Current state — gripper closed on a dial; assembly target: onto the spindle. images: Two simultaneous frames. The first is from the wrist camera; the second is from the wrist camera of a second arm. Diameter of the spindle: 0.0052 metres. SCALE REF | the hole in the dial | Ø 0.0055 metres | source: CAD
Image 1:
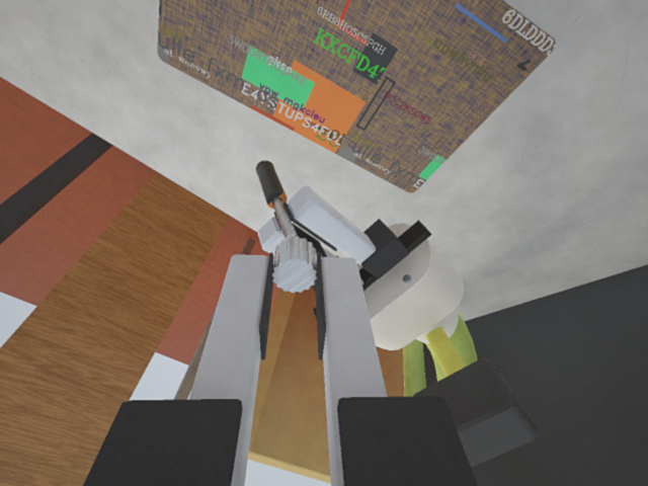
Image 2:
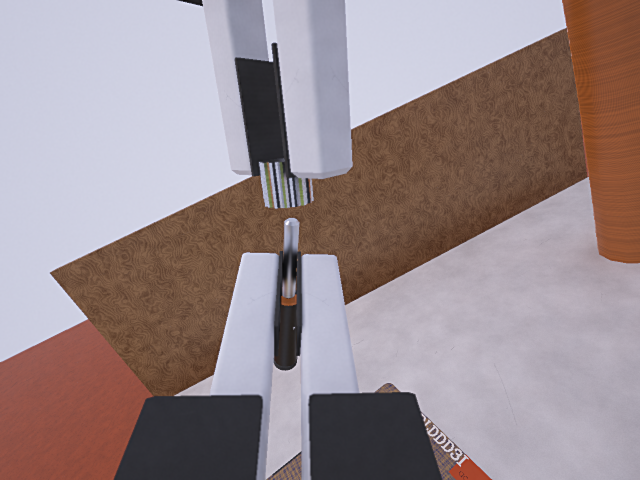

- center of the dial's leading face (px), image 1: (295, 253)

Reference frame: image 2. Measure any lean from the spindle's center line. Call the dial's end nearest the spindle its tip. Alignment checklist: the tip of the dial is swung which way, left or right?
right

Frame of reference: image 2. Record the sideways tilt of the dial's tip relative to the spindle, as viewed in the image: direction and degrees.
Right, 8.7°
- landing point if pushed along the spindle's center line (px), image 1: (291, 243)

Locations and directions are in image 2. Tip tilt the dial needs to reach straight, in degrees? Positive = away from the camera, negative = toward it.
+11.2°
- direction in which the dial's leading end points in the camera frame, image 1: [-0.06, -0.58, 0.82]
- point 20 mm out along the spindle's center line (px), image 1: (304, 272)
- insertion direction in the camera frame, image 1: [-0.29, -0.58, 0.76]
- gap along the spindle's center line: 6.7 mm
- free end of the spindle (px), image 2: (292, 219)
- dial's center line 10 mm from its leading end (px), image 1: (294, 270)
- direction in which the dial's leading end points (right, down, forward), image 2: [0.08, 0.94, 0.33]
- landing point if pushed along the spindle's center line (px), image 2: (288, 220)
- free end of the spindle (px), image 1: (292, 240)
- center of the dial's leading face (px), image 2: (289, 202)

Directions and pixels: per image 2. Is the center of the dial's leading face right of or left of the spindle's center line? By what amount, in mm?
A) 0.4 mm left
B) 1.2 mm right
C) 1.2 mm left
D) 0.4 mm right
C

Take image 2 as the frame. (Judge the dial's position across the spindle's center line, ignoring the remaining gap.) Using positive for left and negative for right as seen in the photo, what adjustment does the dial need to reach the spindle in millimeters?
-1.2 mm
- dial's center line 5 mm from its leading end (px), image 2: (287, 187)
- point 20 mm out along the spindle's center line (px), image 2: (294, 161)

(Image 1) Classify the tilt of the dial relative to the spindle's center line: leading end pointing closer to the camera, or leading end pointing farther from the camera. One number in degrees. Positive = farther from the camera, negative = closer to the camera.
5.6
